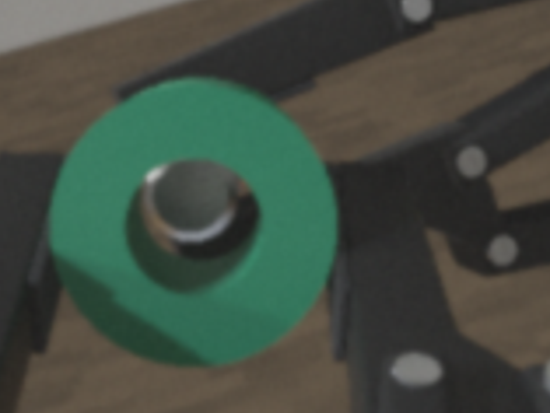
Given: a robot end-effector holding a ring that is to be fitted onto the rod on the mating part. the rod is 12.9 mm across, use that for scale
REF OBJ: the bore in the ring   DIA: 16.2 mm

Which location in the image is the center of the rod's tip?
(190,196)

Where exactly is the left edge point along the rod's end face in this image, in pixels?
(153,196)

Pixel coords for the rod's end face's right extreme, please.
(227,196)

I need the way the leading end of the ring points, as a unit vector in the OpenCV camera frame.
[-0.04, -0.06, 1.00]

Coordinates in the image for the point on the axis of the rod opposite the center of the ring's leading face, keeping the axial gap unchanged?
(188,200)

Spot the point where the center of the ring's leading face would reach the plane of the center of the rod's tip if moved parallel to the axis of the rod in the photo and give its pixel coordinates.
(202,198)

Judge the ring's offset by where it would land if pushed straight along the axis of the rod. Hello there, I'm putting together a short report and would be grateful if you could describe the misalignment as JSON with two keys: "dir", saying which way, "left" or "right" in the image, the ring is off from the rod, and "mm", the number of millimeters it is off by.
{"dir": "right", "mm": 1.6}

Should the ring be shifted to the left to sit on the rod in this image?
Yes
